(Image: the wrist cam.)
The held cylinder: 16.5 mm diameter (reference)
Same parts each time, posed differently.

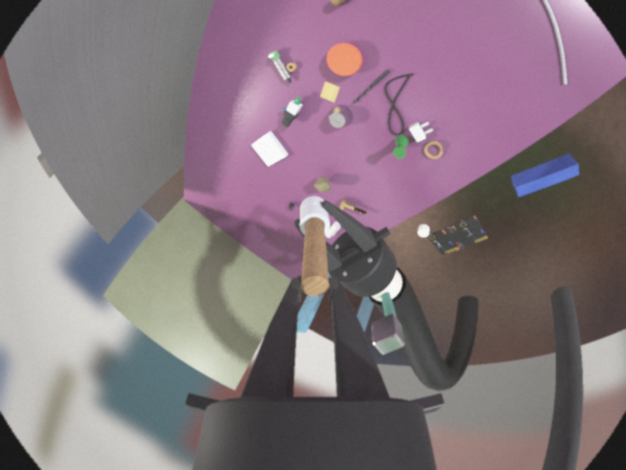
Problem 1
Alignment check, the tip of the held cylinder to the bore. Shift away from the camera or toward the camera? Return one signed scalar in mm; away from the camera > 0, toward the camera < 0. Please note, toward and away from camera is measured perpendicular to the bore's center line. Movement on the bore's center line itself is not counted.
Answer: 3.7
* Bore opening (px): [314, 226]
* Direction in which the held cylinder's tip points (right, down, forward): [0.01, -0.49, 0.87]

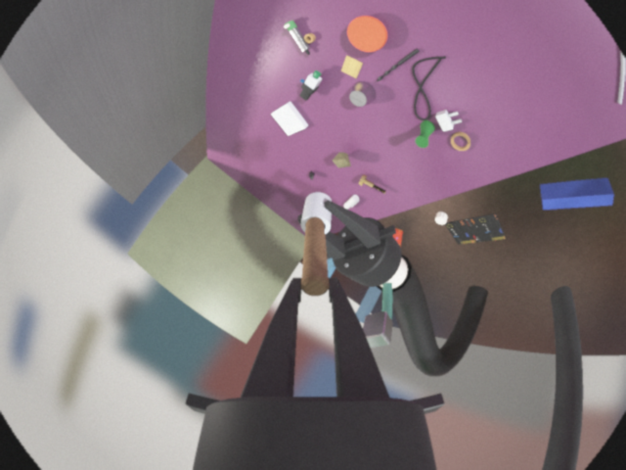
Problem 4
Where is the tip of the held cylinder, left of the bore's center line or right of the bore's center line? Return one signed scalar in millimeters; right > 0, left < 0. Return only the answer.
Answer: -0.7
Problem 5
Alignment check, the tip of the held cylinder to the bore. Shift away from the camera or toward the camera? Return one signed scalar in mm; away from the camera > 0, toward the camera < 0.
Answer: 5.8
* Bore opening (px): [315, 226]
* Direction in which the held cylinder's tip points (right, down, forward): [0.01, -0.49, 0.87]

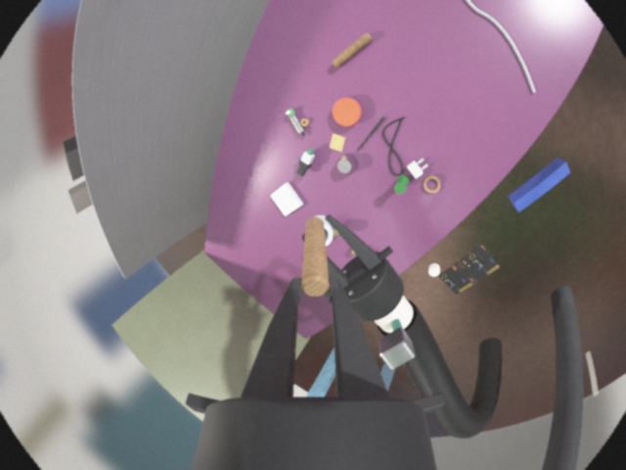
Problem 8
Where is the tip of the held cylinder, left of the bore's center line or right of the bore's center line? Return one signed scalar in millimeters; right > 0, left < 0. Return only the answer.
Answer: -5.2
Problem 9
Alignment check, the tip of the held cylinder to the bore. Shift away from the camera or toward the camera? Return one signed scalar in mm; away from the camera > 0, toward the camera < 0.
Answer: 17.3
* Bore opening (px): [319, 235]
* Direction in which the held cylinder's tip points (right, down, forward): [0.01, -0.49, 0.87]

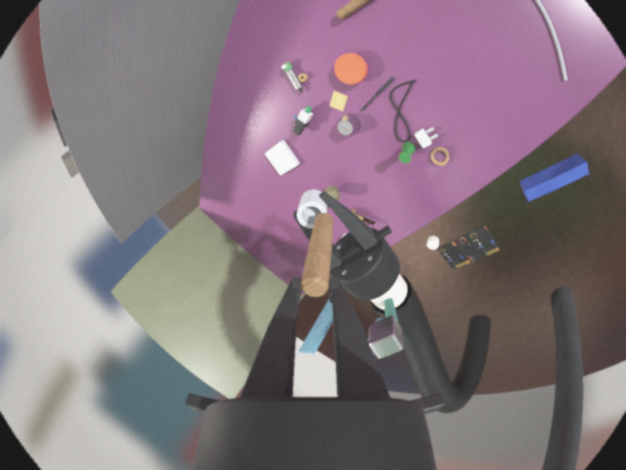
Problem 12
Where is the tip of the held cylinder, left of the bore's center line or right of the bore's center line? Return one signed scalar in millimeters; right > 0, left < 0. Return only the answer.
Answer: 11.7
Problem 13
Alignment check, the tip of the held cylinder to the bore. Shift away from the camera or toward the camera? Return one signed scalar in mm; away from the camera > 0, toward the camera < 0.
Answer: 1.2
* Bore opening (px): [311, 215]
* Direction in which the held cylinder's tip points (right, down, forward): [0.11, -0.54, 0.83]

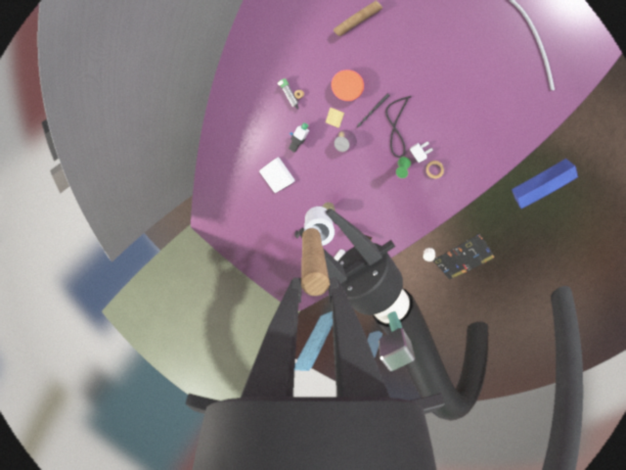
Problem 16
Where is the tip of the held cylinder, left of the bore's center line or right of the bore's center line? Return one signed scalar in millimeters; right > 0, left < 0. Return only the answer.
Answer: -7.2
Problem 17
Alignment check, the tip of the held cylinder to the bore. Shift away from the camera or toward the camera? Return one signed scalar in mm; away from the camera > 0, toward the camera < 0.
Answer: -2.2
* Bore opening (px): [319, 232]
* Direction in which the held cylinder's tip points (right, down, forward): [-0.03, -0.35, 0.93]

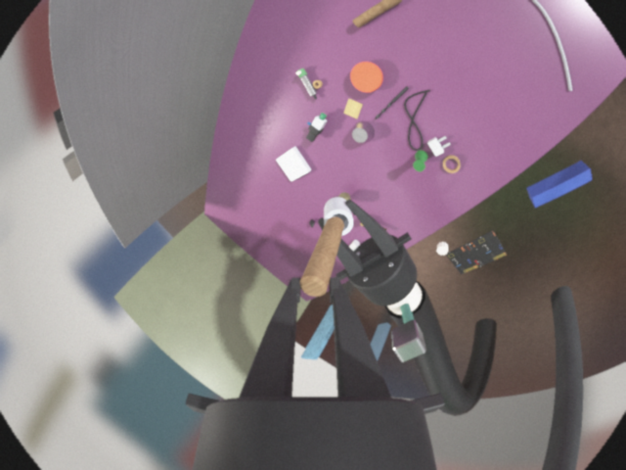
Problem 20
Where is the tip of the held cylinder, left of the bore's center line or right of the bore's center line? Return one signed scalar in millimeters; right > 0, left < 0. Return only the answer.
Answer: -3.2
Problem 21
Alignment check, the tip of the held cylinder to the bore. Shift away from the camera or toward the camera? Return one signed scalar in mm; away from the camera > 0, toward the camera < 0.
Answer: 3.5
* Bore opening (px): [338, 223]
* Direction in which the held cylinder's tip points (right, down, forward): [0.24, -0.49, 0.84]
